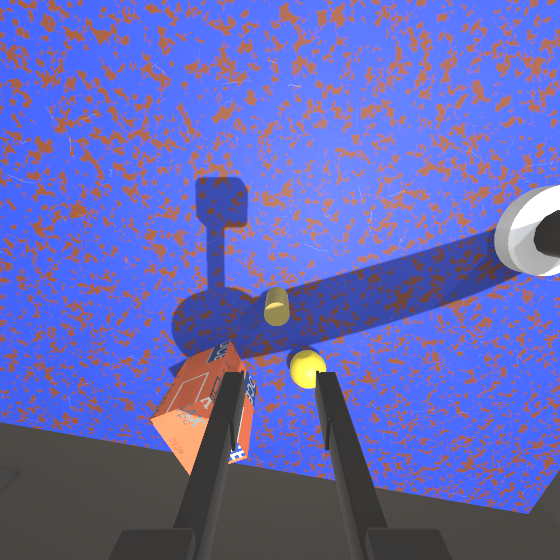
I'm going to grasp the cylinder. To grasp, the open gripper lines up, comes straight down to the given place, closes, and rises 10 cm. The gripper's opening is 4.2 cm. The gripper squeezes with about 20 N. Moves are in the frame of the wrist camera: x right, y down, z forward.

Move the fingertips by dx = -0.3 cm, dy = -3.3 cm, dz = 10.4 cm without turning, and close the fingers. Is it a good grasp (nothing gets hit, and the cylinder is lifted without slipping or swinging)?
Yes.

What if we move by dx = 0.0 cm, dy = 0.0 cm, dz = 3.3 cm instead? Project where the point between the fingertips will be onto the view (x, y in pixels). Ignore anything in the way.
(280, 364)
